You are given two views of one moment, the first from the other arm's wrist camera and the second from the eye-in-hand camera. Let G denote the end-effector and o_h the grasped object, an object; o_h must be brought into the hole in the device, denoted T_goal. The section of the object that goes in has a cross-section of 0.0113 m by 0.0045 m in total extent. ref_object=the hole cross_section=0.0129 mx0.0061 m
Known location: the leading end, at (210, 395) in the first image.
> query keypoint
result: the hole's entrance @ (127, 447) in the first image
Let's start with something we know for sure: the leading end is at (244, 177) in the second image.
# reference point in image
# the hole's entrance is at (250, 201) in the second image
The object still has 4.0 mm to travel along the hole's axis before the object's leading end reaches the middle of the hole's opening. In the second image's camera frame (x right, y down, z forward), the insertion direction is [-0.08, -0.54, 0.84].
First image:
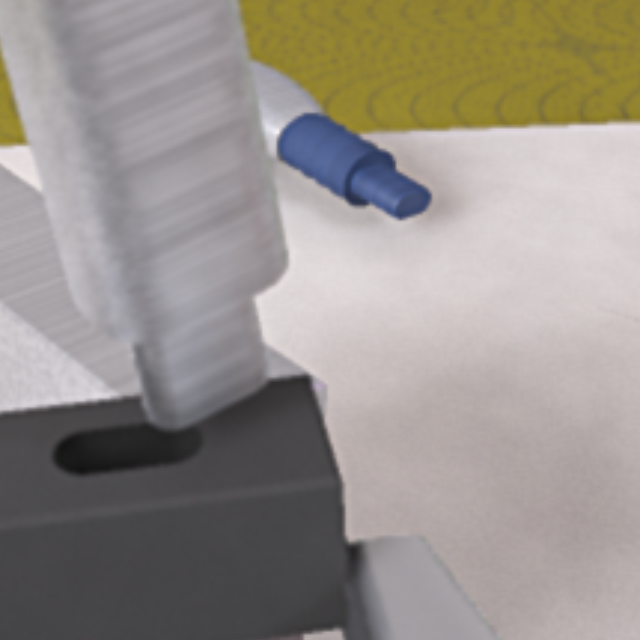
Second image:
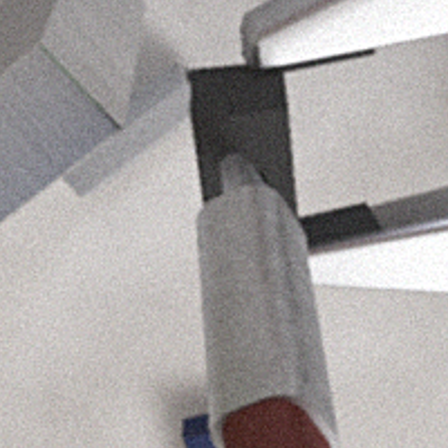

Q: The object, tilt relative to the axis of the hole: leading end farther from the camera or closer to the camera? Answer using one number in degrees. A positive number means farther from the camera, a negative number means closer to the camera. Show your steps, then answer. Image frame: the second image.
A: Leading end at (244, 177)
50 mm back along its center line: (275, 433)
If it were straight, that would be at (258, 397)
The difference has a component of 39.1 px farther from the camera
At about 5.99 px/mm, that's 39.1 / 5.99 = 6.5 mm
Its tail end leans asin(6.5 / 50) = 7° that way, so its leading end points closer to the camera
Answer: -7
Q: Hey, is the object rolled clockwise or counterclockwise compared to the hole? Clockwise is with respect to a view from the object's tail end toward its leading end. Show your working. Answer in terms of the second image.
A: Across its leading end, its midline runs from (232, 182) to (257, 171)
Matched to the hole, that would run from (231, 178) to (258, 175)
So it's rolled about 22° counterclockwise
Answer: counterclockwise
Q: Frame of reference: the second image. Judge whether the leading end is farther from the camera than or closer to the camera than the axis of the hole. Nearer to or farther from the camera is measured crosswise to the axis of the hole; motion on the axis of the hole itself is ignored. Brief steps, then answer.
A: The second image: leading end at (244, 177), hole at (250, 201)
The first image: leading end at (210, 395), hole at (127, 447)
Let g be the gap along the axis, d the offset away from the second image's camera, and s the offset to the right in the second image
s ≈ -0.6 mm
In the second image it looks -3.9 mm out along the axis: 0.55 g + 0.83 d = -3.9
In the first image it looks 3.4 mm out along the axis: 0.79 g + 0.02 d - 0.61 s = 3.4
Solving: g = 4.0 mm, d = -7.4 mm
Answer: closer
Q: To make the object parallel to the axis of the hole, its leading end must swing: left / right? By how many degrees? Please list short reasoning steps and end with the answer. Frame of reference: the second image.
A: Leading end at (244, 177)
50 mm back along its center line: (275, 433)
If it were straight, that would be at (258, 397)
The difference has a component of 14.8 px right
At about 8.16 px/mm, that's 14.8 / 8.16 = 1.8 mm
Its tail end leans asin(1.8 / 50) = 2° that way, so its leading end points left
Answer: 2° right
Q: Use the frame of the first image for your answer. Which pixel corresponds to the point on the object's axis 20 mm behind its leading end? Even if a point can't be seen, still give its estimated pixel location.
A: (161, 196)
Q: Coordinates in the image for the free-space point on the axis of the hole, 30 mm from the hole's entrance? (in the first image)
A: (94, 131)
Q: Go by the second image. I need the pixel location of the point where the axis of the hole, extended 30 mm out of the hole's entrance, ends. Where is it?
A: (257, 318)
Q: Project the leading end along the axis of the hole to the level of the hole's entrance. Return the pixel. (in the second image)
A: (243, 163)
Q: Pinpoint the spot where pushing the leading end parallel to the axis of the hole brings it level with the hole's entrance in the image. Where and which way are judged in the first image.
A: (213, 434)
